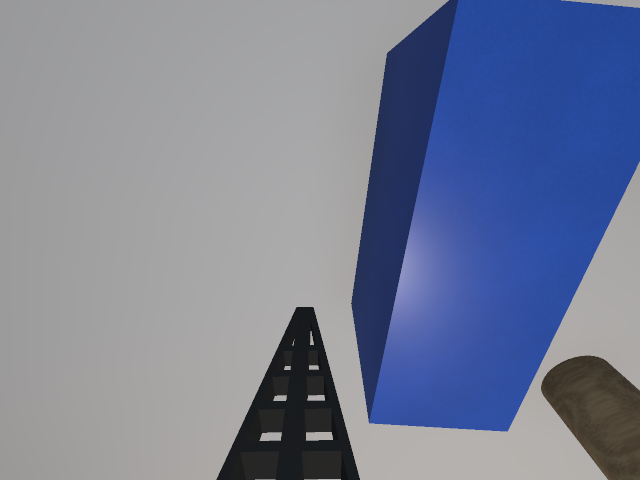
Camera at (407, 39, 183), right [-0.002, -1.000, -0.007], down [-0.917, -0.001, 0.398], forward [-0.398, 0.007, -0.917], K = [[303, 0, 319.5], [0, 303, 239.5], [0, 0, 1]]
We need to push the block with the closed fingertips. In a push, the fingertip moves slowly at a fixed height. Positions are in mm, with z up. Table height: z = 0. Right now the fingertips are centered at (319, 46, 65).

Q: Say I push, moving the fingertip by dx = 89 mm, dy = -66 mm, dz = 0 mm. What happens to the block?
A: It slides, and turns clockwise by about 20° (seen from above).
